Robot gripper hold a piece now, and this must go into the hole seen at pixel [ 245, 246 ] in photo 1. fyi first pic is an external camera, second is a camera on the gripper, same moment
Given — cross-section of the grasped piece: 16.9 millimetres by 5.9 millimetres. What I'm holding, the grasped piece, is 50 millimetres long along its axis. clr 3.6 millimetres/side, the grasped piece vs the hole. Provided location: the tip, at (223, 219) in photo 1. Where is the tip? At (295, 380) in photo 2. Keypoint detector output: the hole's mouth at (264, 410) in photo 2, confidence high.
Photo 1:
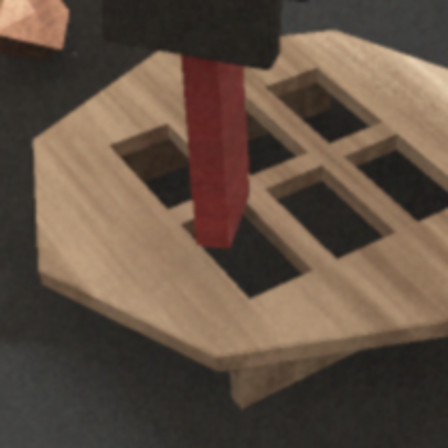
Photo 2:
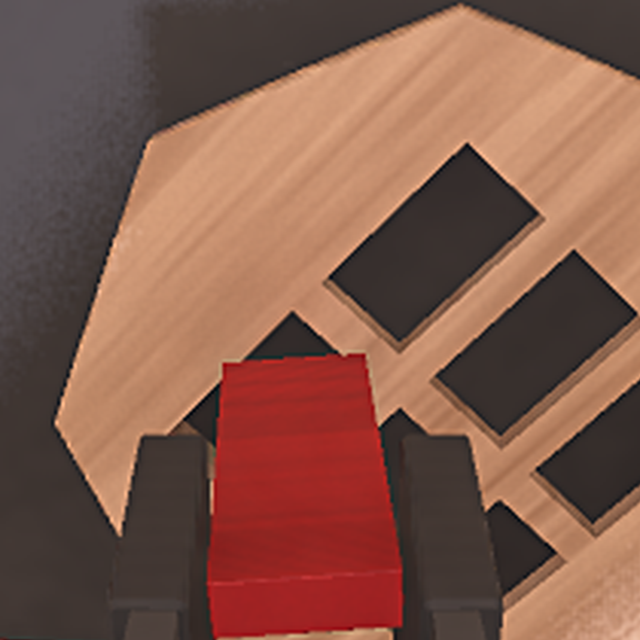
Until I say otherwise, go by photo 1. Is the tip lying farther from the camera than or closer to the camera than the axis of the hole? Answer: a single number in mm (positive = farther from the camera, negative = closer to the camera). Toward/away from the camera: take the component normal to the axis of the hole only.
5.5
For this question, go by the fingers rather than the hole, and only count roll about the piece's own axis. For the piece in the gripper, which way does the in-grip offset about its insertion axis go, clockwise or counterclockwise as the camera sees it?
counterclockwise
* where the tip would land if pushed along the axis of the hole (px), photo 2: (297, 373)
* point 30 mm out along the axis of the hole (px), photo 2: (236, 533)
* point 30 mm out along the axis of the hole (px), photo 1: (234, 105)
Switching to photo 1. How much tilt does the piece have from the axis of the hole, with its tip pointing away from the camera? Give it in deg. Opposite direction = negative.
-5
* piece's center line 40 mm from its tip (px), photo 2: (303, 549)
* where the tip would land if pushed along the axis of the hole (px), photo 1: (224, 228)
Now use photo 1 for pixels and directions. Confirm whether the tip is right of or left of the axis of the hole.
left
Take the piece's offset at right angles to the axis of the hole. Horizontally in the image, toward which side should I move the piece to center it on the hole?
The right.
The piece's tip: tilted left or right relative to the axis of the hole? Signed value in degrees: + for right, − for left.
-1
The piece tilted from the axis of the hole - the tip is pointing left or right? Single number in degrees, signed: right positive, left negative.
-1
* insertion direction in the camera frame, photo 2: [0.07, -0.47, 0.88]
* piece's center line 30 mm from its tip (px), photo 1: (214, 68)
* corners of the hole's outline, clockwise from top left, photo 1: (180, 224), (242, 198), (313, 270), (249, 299)
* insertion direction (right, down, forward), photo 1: [-0.01, 0.72, 0.69]
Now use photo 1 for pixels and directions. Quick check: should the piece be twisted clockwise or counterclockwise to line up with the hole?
counterclockwise
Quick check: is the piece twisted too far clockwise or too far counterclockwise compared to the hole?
clockwise
